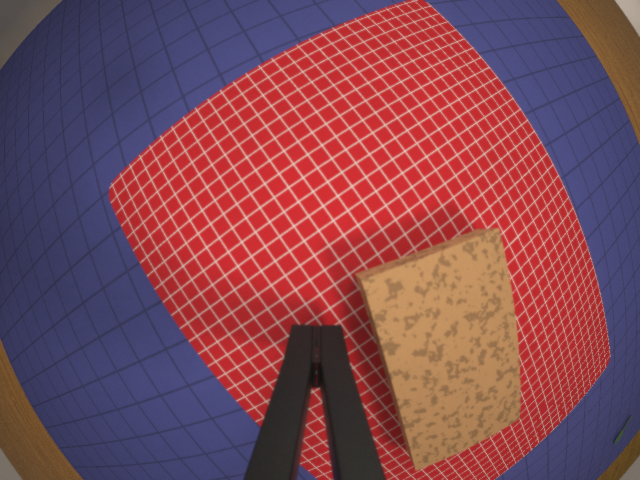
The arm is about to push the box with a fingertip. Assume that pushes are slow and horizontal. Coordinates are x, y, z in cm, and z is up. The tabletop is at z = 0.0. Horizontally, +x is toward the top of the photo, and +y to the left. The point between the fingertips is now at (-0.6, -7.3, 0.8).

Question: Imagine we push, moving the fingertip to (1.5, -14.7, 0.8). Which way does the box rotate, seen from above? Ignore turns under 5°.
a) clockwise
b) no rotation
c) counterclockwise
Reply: a

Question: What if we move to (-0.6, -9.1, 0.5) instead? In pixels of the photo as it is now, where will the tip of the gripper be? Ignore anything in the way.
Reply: (354, 336)

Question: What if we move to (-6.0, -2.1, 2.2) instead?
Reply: (215, 437)

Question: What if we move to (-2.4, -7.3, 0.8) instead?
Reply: (316, 373)
